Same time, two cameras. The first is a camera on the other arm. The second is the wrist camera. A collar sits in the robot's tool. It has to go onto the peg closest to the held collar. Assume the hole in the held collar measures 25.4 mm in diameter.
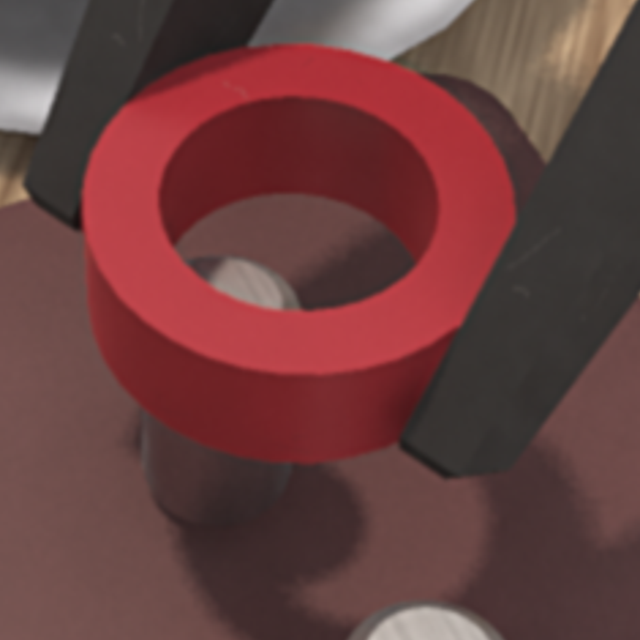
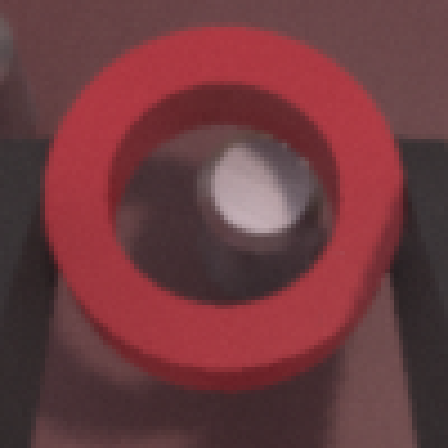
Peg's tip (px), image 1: [221, 305]
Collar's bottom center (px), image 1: [292, 295]
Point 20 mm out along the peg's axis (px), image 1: [225, 162]
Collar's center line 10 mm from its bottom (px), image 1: [297, 226]
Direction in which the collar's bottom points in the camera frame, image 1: [-0.02, 0.56, 0.83]
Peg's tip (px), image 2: [261, 185]
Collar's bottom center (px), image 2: [223, 227]
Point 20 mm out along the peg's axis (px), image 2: [266, 125]
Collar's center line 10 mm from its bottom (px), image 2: [223, 201]
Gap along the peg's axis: 0.2 mm
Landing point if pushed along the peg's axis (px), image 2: [223, 227]
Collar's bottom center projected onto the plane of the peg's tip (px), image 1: [292, 296]

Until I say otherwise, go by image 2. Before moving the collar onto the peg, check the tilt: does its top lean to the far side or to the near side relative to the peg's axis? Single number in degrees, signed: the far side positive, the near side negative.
0

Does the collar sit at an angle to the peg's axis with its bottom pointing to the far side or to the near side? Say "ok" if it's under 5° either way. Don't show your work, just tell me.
ok

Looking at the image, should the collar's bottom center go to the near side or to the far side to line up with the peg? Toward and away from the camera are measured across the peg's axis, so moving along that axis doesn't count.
Far side

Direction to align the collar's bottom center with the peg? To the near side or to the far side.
Far side
